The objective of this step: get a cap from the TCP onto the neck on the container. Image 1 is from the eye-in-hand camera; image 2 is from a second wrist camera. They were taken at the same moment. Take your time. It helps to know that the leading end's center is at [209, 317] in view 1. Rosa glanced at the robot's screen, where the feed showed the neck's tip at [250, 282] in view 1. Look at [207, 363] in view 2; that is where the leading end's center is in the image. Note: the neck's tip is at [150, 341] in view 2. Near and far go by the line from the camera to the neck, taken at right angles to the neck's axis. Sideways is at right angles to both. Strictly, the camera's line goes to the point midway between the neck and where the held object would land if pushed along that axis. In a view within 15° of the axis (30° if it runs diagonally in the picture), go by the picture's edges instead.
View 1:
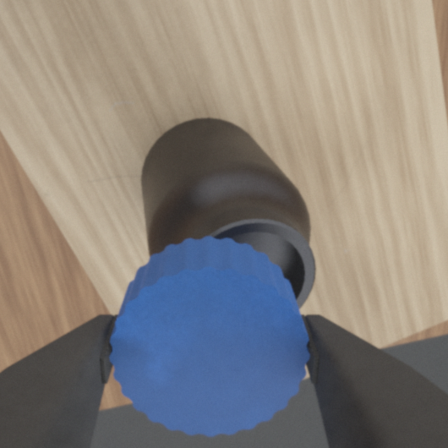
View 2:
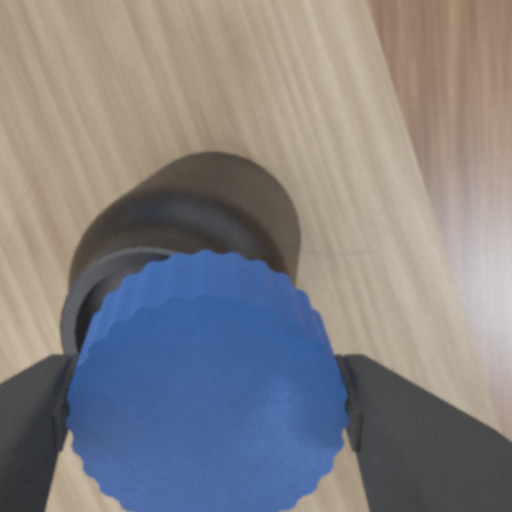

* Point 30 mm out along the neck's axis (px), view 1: [275, 339]
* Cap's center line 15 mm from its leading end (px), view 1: [209, 344]
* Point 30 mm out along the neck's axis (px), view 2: [114, 401]
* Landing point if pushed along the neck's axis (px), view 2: [216, 338]
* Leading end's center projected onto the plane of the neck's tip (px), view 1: [202, 292]

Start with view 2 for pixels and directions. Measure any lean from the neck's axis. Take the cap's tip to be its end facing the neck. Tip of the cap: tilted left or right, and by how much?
Left by 11°

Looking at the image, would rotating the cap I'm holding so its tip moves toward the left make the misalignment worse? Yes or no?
Yes

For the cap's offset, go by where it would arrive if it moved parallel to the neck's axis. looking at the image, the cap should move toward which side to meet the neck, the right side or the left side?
the left side

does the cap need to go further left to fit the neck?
yes

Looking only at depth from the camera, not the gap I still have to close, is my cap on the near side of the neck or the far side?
It's on the near side.

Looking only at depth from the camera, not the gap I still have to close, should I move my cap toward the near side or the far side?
Toward the far side.

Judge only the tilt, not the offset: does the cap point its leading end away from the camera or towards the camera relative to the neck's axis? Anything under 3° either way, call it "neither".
neither

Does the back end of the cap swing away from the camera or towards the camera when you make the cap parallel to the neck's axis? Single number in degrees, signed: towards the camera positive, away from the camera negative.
1

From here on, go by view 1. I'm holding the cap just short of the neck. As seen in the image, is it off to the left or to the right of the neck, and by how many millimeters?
To the left, 16.5 mm
